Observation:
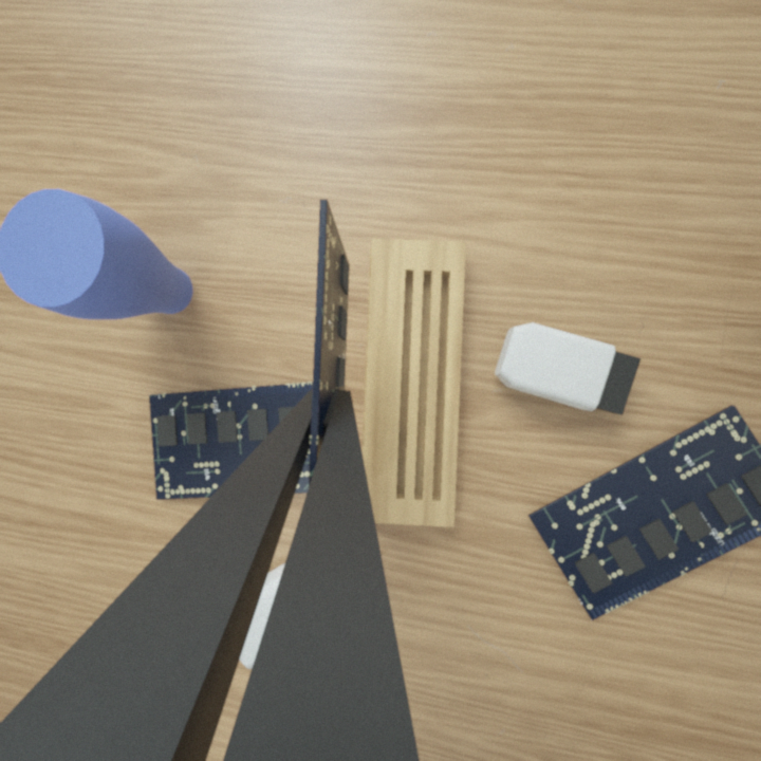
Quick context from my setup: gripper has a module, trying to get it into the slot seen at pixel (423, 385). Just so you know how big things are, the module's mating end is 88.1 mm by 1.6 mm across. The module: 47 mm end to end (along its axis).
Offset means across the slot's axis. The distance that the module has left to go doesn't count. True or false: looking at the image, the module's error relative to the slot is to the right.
False
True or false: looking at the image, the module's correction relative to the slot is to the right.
True
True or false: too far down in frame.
True
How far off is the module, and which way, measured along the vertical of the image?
3 mm toward the bottom
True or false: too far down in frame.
True
